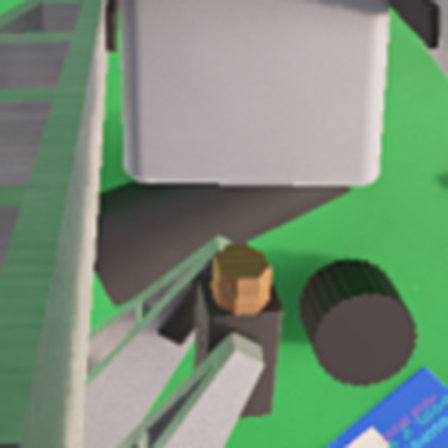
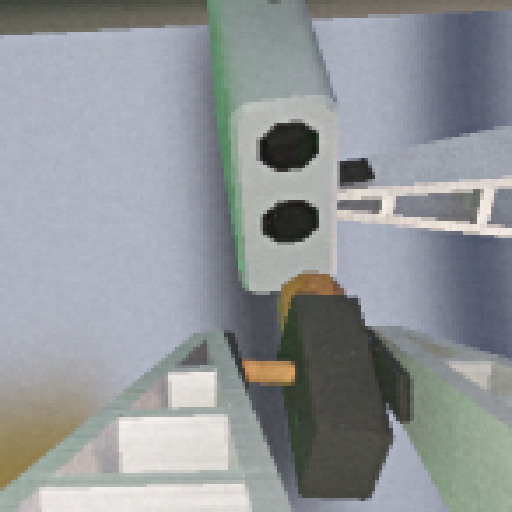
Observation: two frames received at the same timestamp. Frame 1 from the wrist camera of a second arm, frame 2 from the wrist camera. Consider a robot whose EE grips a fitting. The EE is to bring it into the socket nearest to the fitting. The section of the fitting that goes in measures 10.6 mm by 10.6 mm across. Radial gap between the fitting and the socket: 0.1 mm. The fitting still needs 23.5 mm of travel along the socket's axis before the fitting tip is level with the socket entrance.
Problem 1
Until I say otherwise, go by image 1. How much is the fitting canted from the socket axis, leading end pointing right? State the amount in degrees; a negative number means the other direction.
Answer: 2.9
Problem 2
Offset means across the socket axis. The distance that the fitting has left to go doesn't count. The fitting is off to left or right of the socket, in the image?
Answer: Left
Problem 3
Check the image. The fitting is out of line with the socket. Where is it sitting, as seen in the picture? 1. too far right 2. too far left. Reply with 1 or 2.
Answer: 2
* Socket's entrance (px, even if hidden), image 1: (268, 159)
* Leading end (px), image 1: (242, 261)
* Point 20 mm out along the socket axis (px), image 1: (266, 247)
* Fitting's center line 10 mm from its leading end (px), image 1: (239, 301)
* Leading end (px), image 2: (310, 294)
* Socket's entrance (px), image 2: (290, 222)
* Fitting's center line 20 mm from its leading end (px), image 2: (328, 385)
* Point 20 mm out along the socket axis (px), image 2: (307, 298)
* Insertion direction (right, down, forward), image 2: [-0.03, -0.67, 0.74]
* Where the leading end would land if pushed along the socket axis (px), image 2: (289, 203)
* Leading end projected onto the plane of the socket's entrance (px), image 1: (244, 159)
